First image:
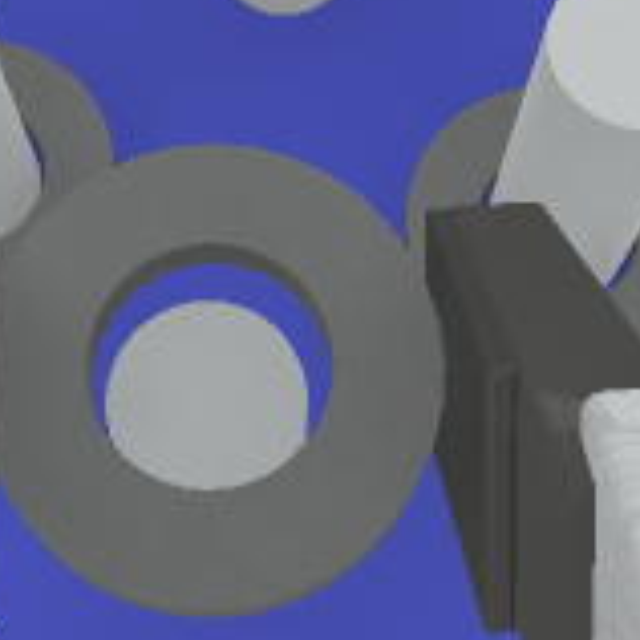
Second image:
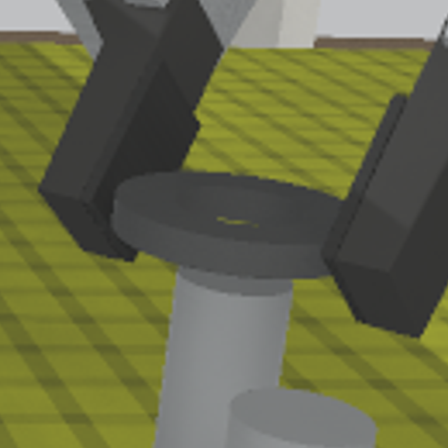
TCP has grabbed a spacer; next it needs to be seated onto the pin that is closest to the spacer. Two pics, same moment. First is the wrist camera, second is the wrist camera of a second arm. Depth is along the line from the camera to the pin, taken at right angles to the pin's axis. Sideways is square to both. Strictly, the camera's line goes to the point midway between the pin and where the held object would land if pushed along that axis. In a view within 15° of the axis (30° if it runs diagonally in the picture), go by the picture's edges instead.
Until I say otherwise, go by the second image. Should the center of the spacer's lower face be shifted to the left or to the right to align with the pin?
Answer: right

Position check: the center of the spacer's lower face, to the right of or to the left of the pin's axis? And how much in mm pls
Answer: left, 0.9 mm

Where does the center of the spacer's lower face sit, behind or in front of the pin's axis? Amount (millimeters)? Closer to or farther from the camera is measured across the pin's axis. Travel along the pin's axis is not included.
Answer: behind, 0.1 mm

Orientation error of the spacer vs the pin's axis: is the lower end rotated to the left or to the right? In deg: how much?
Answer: 0 degrees
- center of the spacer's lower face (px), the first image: [212, 378]
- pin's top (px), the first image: [206, 400]
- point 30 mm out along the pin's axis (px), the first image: [186, 303]
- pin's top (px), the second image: [235, 276]
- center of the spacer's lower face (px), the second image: [234, 238]
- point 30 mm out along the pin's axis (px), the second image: [261, 93]
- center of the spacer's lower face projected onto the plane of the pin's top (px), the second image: [229, 275]
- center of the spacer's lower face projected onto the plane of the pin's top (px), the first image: [215, 395]
